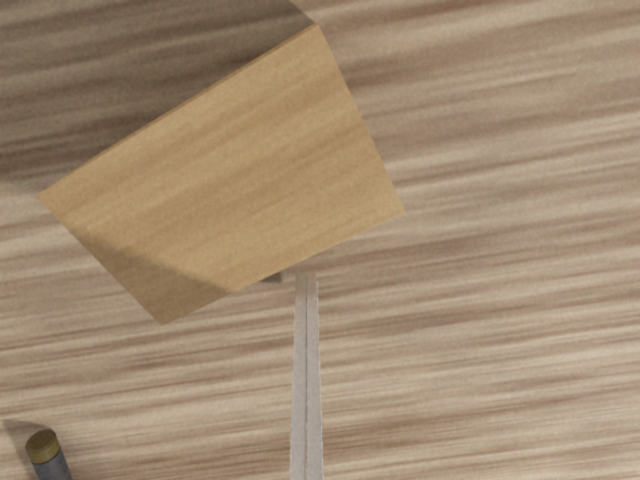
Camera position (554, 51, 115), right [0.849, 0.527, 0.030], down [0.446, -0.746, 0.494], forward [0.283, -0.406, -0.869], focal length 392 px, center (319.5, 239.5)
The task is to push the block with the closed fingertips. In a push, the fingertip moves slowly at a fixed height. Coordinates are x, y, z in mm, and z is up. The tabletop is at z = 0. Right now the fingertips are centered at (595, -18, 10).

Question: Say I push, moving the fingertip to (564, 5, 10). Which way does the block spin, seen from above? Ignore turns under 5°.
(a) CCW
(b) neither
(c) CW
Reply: b

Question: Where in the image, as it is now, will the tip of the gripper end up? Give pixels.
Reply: (253, 194)

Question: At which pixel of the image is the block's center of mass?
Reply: (236, 178)

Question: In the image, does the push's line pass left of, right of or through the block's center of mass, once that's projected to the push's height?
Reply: Through it

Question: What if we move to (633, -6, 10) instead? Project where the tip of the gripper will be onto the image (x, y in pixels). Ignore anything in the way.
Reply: (420, 313)
